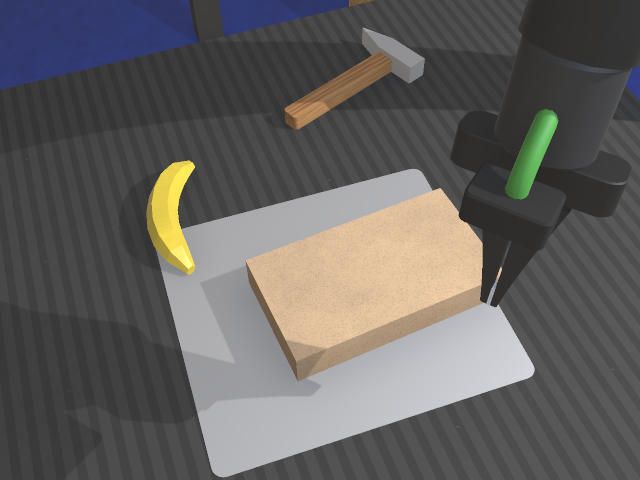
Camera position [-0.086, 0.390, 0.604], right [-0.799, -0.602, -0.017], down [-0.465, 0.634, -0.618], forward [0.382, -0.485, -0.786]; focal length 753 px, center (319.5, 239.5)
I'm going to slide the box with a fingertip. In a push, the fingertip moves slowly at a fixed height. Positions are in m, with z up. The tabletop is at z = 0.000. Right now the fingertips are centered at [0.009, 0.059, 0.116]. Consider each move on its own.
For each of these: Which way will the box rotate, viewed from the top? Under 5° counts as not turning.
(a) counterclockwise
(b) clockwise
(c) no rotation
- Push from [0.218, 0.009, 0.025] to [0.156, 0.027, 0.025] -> c
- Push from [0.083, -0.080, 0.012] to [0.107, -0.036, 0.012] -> c
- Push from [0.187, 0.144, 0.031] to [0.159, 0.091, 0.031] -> c
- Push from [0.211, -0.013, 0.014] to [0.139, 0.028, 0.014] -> c
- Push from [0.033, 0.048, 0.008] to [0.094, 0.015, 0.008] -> a
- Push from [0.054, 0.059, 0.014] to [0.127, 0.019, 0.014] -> a
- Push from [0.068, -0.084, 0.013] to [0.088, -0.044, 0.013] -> c
